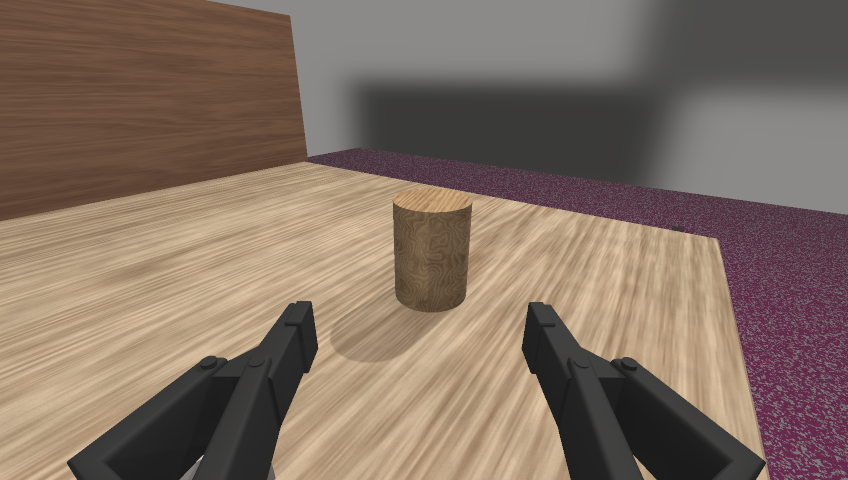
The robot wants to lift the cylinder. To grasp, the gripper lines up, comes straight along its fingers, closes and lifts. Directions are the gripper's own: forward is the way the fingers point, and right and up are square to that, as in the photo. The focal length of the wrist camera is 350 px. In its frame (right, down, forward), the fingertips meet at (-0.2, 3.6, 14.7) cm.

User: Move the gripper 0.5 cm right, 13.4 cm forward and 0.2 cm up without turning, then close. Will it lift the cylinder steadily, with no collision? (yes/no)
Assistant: no

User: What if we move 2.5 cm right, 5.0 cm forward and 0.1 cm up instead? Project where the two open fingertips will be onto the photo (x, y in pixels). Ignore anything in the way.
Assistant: (385, 267) and (545, 268)

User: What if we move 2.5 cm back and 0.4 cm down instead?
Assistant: (297, 378) and (541, 379)

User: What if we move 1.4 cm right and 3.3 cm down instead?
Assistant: (355, 383) and (546, 384)

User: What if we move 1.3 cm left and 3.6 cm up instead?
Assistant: (268, 247) and (501, 248)

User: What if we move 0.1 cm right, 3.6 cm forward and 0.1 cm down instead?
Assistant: (336, 282) and (506, 283)

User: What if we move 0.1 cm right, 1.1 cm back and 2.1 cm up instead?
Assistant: (303, 298) and (542, 299)

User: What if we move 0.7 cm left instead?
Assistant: (299, 325) and (508, 326)
